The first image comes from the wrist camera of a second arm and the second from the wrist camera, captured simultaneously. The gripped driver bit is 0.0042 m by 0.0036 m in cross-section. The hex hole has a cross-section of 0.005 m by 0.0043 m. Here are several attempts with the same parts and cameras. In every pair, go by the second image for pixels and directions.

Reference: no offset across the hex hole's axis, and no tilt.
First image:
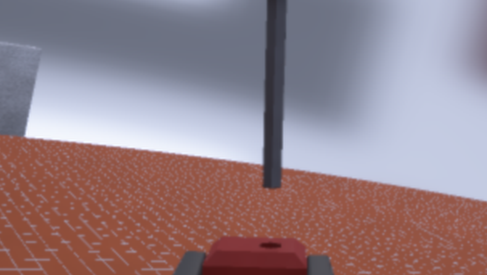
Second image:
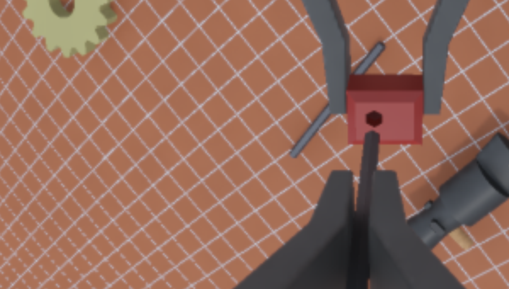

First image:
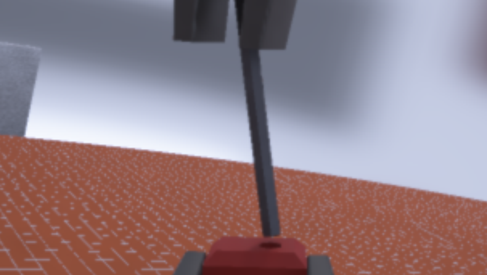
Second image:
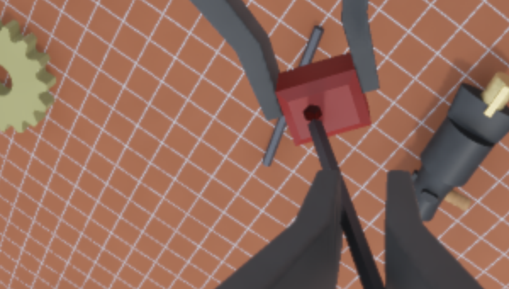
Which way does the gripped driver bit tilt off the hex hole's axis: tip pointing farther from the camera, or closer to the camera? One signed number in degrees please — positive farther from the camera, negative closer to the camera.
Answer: -3
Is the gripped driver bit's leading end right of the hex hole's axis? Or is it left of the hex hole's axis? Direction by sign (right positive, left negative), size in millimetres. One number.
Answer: +0.8
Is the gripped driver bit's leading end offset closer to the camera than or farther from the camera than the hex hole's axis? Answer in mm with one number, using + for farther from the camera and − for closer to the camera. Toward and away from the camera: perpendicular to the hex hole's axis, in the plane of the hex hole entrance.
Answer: +2.8
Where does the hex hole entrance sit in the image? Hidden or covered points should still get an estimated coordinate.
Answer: (312, 113)
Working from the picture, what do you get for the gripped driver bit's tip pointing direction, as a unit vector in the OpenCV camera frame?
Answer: [-0.27, -0.55, 0.79]

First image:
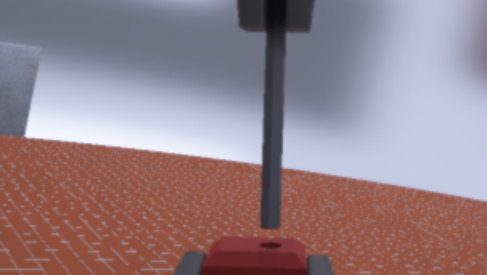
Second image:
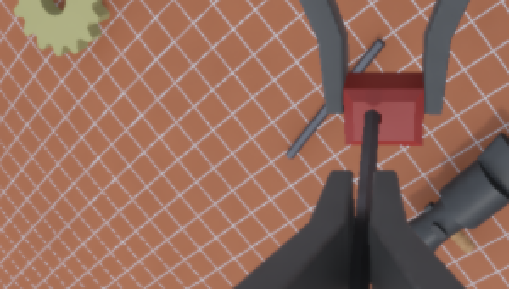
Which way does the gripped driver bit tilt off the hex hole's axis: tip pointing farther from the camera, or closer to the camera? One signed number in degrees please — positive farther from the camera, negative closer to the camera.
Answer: -8
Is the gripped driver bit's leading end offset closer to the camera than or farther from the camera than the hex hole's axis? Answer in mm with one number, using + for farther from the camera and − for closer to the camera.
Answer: -2.4
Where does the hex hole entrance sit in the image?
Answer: (372, 118)
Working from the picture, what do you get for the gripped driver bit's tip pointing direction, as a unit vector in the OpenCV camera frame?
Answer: [0.00, -0.61, 0.79]
